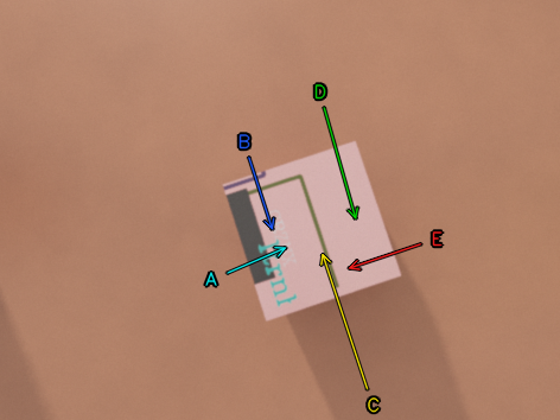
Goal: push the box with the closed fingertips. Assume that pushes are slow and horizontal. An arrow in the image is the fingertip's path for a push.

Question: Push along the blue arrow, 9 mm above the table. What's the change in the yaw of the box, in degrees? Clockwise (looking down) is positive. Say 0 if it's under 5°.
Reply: -28
